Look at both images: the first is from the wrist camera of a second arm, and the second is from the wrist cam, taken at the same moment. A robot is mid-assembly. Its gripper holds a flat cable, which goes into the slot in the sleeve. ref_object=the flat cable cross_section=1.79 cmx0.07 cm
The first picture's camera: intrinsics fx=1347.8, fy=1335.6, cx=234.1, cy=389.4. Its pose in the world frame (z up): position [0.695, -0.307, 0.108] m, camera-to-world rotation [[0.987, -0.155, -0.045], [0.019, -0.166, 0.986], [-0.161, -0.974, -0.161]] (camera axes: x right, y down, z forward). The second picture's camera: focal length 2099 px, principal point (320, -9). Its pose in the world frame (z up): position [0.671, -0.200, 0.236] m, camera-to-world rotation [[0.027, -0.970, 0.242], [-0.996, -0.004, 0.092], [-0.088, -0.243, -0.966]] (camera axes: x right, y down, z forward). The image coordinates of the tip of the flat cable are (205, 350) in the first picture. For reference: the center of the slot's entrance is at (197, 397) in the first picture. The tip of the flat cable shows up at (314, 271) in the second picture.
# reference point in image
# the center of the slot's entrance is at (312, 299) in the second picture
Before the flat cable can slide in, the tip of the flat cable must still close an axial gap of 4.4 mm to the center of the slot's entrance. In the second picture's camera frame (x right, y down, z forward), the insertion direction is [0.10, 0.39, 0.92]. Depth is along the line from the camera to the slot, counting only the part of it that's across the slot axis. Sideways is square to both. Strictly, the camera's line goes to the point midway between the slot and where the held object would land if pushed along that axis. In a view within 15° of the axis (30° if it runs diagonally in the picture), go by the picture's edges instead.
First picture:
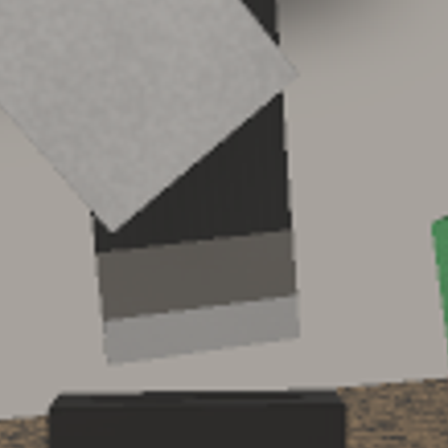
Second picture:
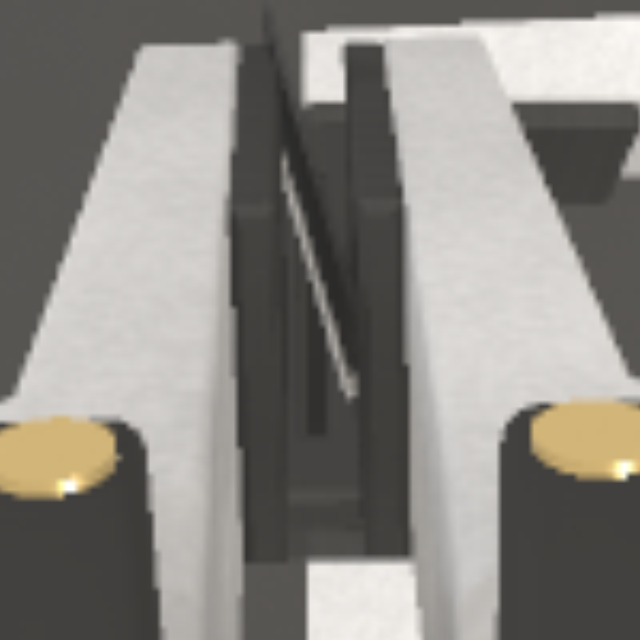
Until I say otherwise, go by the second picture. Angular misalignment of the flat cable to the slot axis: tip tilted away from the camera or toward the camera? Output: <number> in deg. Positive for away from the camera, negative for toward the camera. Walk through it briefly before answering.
Tip at (314, 271)
30 mm back along its center line: (310, 165)
If it were straight, that would be at (257, 128)
The difference has a component of 52.5 px toward the camera
At about 17.02 px/mm, that's 52.5 / 17.02 = 3.1 mm
Its rear end leans asin(3.1 / 30) = 6° that way, so its tip points away from the camera
Final answer: 6

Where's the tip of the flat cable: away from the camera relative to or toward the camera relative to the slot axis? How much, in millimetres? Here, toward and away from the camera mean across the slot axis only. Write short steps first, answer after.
The second picture: tip at (314, 271), slot at (312, 299)
The first picture: tip at (205, 350), slot at (197, 397)
Let g be the gap along the axis, d the offset away from the second picture's camera, and s the offset to the right in the second picture
s ≈ 0.9 mm
In the second picture it looks 1.7 mm out along the axis: 0.27 g + 0.96 d - 0.01 s = 1.7
In the first picture it looks 4.3 mm out along the axis: 0.99 g + 0.06 d - 0.14 s = 4.3
Solving: g = 4.4 mm, d = 0.5 mm
Final answer: Away, 0.5 mm

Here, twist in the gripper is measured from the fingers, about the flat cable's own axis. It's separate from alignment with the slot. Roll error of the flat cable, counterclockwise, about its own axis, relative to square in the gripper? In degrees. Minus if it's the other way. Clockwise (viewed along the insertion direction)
14

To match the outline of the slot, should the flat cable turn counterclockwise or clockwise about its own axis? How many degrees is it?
Clockwise, 15 degrees

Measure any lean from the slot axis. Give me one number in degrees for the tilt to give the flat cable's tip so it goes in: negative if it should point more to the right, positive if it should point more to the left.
-4°

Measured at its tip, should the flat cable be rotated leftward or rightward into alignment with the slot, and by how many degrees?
Rightward, 4°
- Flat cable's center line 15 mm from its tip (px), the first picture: (190, 184)
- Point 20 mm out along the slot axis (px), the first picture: (194, 176)
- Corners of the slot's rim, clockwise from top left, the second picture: (299, 171), (323, 170), (326, 433), (300, 434)
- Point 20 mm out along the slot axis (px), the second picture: (277, 217)
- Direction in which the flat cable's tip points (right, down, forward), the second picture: [0.01, 0.32, 0.95]
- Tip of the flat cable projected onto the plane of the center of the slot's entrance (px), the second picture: (321, 288)
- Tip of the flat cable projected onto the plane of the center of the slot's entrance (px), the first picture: (205, 398)
